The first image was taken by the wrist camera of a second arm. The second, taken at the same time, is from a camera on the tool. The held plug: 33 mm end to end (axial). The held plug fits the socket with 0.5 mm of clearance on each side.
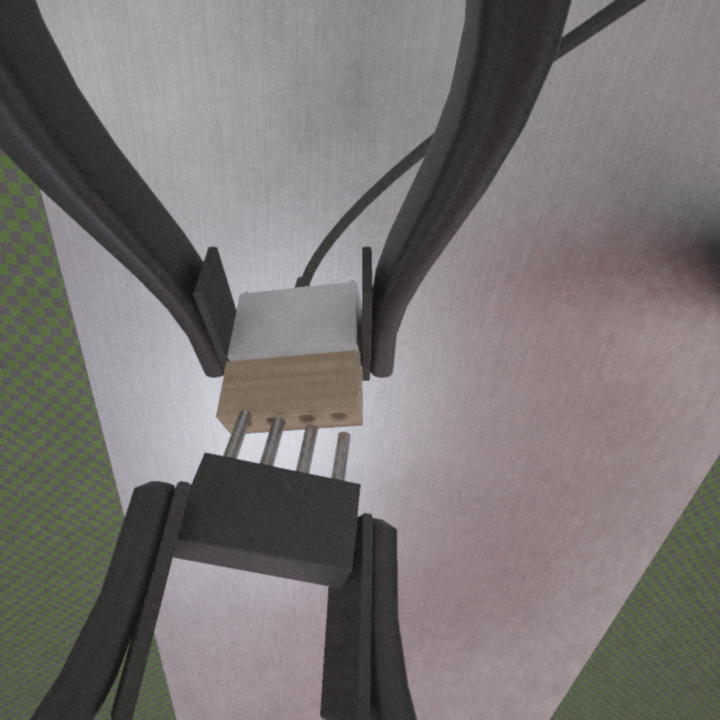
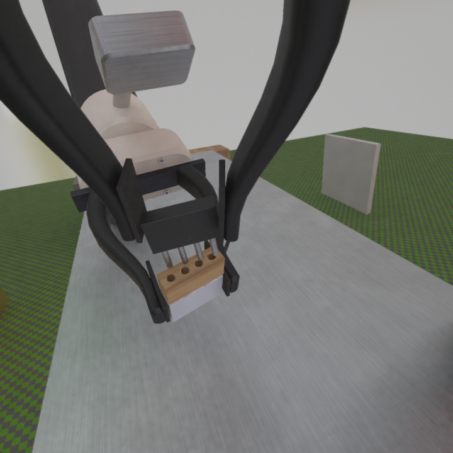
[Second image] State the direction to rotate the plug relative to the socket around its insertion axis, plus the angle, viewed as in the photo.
counterclockwise, 20.1°
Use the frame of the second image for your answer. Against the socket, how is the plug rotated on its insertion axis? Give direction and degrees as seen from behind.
Clockwise 20.1°
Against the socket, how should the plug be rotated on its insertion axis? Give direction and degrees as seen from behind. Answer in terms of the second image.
Anticlockwise 20.1°
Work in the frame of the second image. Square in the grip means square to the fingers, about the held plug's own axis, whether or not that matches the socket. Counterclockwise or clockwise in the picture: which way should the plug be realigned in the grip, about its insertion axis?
clockwise
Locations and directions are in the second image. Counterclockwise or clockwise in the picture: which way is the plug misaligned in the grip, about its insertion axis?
counterclockwise
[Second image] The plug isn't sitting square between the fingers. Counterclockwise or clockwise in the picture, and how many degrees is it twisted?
Counterclockwise, 13.1°
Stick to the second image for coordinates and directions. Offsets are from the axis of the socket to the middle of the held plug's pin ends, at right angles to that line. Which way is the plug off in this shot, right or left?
It's off to the right.
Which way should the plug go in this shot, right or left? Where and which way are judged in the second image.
It should go left.
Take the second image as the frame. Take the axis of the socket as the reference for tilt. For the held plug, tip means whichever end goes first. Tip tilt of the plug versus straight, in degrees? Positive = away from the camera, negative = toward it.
-10.0°
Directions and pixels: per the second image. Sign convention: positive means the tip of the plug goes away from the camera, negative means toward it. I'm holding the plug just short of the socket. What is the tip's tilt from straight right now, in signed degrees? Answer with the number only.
-10.0
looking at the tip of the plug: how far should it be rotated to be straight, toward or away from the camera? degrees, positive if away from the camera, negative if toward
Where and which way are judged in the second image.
+10.0°
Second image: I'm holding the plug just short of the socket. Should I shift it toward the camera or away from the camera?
I should shift it toward the camera.
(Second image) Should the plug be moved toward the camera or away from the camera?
toward the camera
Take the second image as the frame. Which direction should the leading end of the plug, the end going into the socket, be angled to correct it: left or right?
left
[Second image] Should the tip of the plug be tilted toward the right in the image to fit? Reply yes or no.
no
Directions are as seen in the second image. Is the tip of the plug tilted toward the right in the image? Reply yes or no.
yes
